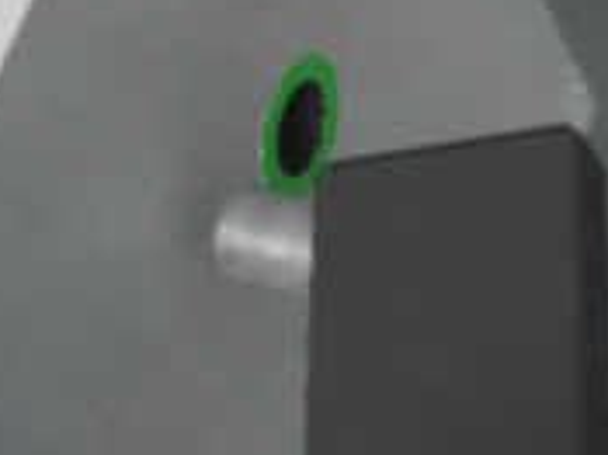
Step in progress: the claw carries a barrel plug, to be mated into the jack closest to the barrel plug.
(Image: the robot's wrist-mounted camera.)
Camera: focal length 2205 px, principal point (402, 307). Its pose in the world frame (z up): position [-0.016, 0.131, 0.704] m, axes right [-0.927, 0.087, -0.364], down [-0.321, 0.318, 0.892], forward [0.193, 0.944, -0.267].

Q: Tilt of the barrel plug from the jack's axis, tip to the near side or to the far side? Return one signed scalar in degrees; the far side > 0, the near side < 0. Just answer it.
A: 0
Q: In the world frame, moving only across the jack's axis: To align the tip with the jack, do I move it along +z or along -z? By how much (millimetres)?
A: 9.0 mm -z
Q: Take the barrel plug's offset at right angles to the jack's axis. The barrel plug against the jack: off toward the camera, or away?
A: toward the camera
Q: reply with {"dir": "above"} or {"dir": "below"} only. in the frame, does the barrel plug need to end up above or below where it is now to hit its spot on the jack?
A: {"dir": "above"}
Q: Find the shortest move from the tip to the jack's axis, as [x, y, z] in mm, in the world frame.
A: [-1.3, 5.4, -9.0]
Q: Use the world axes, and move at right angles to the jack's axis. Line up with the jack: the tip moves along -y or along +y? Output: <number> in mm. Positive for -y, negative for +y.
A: -5.4
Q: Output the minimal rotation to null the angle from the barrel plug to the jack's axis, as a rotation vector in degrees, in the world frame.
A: [0, 0, 0]
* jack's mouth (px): (301, 128)
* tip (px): (229, 226)
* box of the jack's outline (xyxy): [275, 79, 325, 177]
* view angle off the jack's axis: 62°
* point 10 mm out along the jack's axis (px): (446, 163)
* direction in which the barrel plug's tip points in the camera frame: [-0.88, -0.24, 0.40]
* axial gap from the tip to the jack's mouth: 1.3 mm
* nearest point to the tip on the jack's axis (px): (320, 132)
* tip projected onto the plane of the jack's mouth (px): (209, 220)
